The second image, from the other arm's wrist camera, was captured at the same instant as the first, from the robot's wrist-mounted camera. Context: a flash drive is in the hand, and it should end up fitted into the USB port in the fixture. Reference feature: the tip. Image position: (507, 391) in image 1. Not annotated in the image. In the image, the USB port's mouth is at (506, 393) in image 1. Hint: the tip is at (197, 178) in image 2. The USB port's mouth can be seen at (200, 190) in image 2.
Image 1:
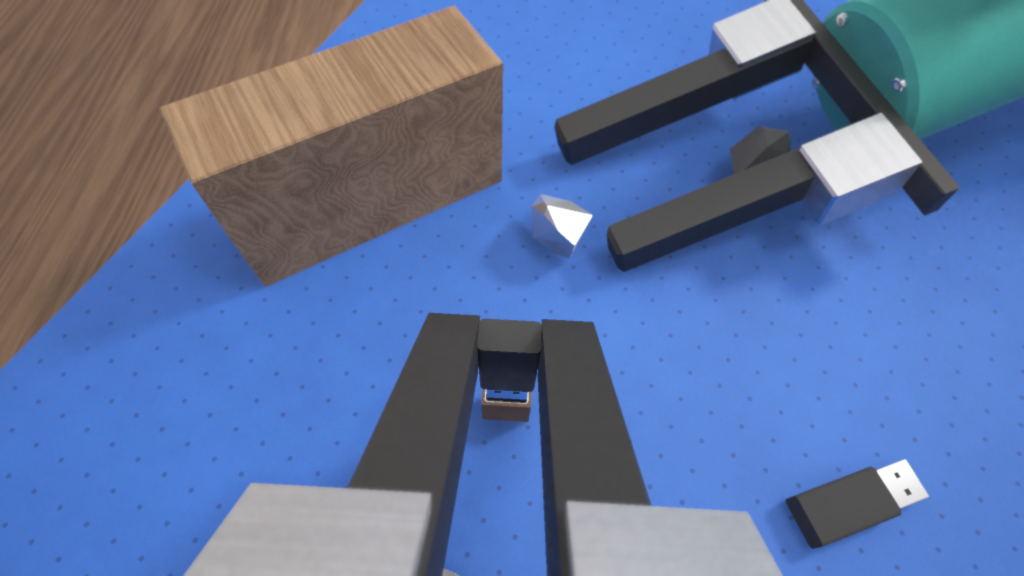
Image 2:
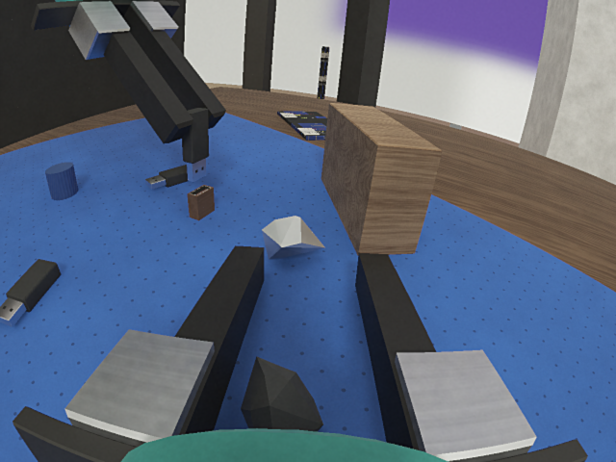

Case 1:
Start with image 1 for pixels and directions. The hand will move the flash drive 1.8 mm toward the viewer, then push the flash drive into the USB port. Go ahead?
No. That move goes the wrong way. Move the flash drive 1.8 mm away from the viewer. Then slide it straight in.
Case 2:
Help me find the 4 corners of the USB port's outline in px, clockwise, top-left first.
(486, 384), (527, 386), (526, 403), (485, 400)
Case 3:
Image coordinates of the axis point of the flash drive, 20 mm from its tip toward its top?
(508, 366)
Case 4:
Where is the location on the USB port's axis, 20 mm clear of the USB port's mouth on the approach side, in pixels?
(507, 370)
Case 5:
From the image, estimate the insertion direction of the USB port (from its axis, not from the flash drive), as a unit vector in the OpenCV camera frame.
[-0.02, 0.49, 0.87]
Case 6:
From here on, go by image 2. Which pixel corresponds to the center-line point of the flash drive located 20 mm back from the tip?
(195, 145)
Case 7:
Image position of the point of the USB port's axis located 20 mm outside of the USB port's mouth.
(198, 158)
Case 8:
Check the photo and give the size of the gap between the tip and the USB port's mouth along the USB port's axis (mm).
7.5
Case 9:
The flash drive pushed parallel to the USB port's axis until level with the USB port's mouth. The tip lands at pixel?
(198, 189)
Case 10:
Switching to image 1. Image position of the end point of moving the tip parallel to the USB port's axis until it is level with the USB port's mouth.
(506, 399)
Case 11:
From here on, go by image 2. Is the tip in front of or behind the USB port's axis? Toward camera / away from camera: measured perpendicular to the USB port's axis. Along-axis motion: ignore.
Behind
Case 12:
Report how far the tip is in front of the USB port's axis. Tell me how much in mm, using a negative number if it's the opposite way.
-1.2
